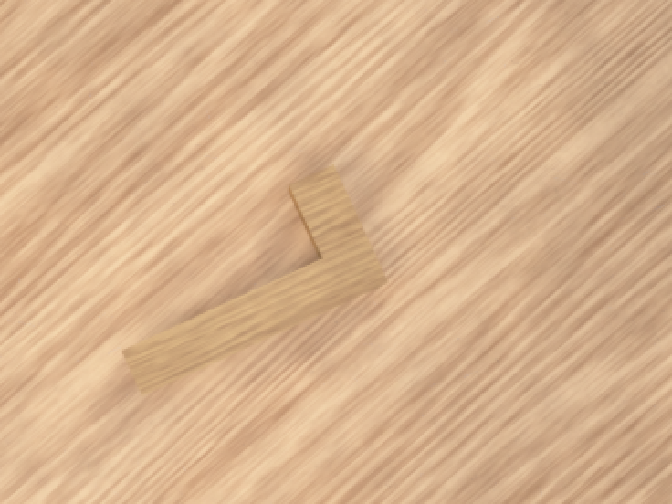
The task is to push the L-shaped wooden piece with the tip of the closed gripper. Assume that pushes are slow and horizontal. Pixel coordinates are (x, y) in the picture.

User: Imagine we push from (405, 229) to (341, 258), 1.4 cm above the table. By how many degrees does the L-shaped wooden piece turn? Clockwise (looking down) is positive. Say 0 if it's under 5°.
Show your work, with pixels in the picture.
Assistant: In the picture, it goes mostly left.
The center of mass is at (271, 292).
The push's line passes through the center of mass.
Pushing left, through the center of mass, slides it with almost no turn.
Answer: 0
